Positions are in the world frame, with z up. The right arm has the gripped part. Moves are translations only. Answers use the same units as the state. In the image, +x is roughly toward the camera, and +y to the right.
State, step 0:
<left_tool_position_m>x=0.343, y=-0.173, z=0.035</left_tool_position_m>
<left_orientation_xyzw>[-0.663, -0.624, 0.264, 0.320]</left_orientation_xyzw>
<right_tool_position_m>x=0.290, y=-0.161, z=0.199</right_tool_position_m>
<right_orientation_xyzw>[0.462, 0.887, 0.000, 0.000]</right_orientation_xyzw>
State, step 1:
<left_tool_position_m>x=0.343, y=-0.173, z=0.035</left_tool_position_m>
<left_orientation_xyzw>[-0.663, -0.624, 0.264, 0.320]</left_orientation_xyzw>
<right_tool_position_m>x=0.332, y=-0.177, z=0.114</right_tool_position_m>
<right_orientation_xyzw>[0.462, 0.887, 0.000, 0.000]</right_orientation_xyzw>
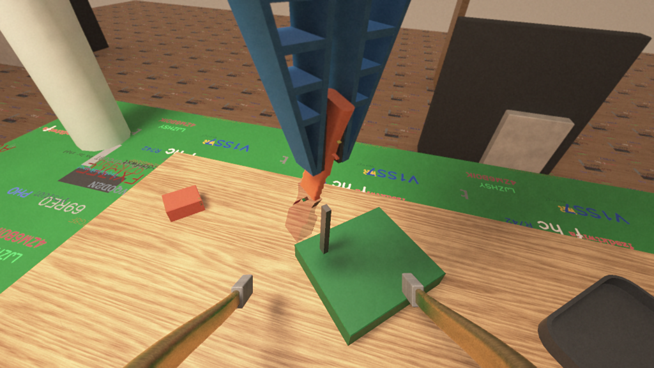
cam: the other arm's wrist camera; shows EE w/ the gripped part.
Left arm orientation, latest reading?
[-0.663, -0.624, 0.264, 0.320]

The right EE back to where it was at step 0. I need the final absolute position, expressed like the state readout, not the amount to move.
x=0.290, y=-0.161, z=0.199

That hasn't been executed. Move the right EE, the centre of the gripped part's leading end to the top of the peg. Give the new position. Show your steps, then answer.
Now at x=0.332, y=-0.177, z=0.114
Move by x=-0.018, y=0.017, z=-0.003
x: 0.332 - 0.018 = 0.314
y: -0.177 + 0.017 = -0.160
z: 0.114 - 0.003 = 0.111
So: x=0.314, y=-0.160, z=0.111

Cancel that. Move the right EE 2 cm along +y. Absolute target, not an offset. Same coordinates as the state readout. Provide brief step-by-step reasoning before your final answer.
Now at x=0.332, y=-0.177, z=0.114
Move by x=0.000, y=0.020, z=0.000
x: 0.332 + 0.000 = 0.332
y: -0.177 + 0.020 = -0.157
z: 0.114 + 0.000 = 0.114
So: x=0.332, y=-0.157, z=0.114
